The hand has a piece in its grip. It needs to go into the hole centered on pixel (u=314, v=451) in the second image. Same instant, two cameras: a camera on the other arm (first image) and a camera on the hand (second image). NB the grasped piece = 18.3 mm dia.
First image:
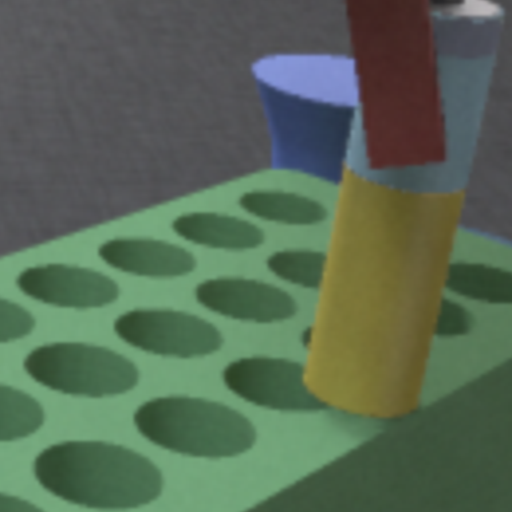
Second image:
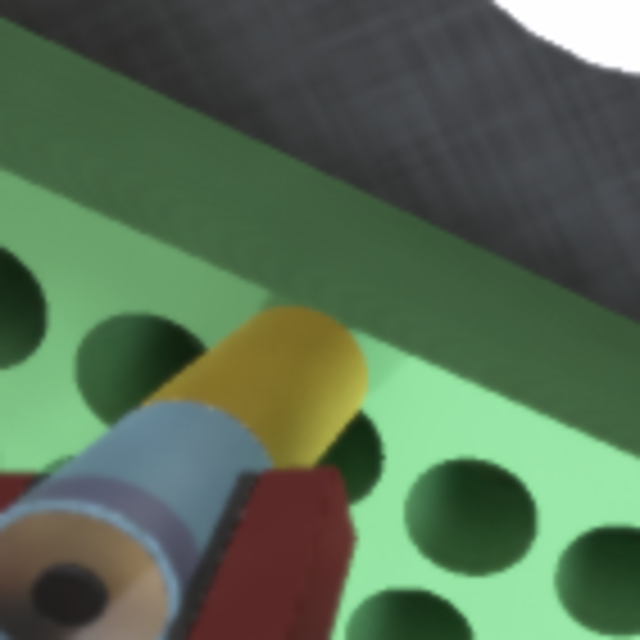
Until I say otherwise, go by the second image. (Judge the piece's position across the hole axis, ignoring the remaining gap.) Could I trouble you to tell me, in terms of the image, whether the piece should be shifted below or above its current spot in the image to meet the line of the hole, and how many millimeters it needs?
Below, 12.6 mm
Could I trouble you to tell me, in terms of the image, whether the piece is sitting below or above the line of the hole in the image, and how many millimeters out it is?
Above, 12.6 mm
